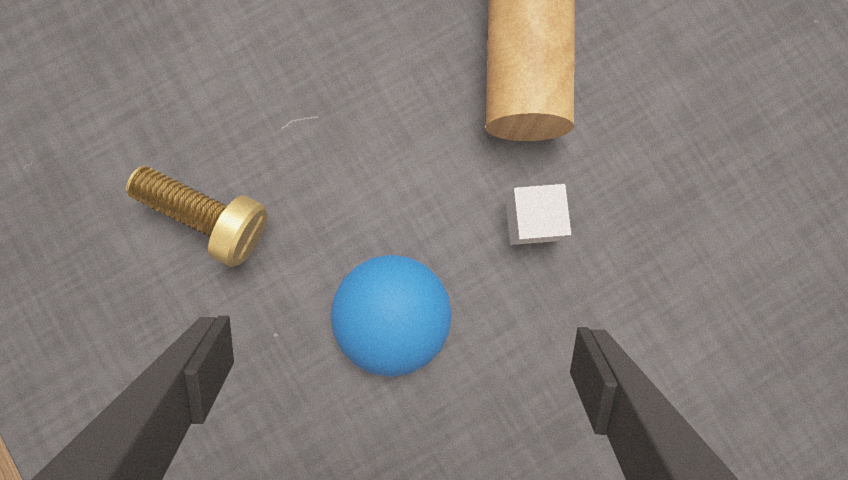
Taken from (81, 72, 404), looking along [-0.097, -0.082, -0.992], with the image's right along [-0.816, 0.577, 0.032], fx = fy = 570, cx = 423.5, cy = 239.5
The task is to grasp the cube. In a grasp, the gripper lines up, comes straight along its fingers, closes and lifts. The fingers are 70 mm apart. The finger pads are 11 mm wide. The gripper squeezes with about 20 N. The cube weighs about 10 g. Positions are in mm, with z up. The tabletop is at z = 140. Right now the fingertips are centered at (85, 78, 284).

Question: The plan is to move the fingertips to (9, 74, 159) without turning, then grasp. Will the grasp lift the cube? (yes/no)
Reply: yes
